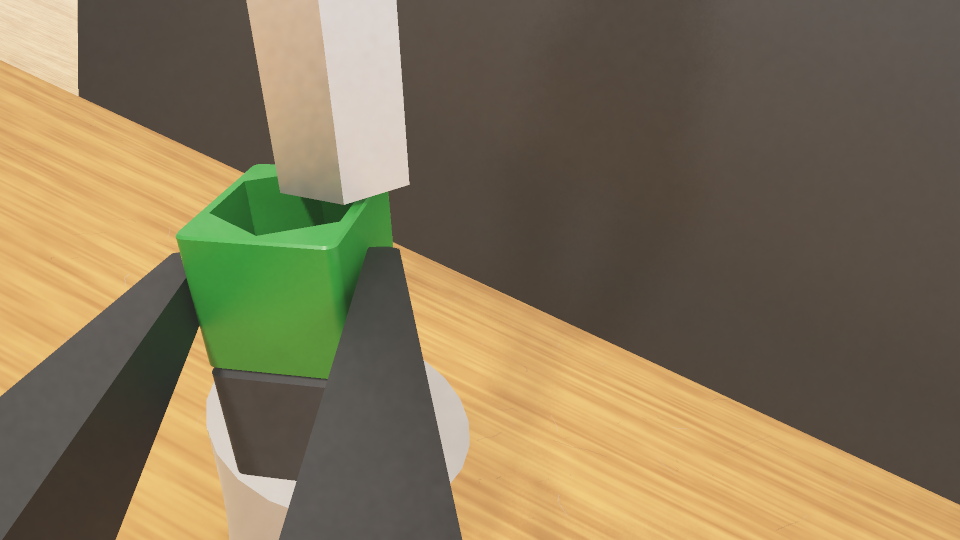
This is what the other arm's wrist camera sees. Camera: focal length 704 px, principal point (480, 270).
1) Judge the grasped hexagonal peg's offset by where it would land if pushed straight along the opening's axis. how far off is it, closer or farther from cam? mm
farther, 5.6 mm
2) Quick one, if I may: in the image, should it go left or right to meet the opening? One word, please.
left
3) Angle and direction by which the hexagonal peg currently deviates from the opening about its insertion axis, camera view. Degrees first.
17° counterclockwise
